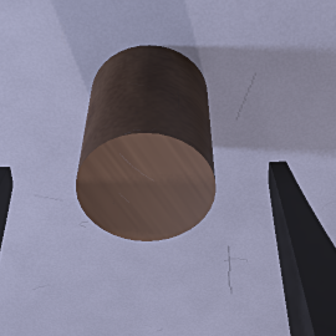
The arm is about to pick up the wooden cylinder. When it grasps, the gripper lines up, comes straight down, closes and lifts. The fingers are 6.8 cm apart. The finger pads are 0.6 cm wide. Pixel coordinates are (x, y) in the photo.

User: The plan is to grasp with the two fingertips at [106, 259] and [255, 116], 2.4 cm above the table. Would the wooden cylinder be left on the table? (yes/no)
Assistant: yes
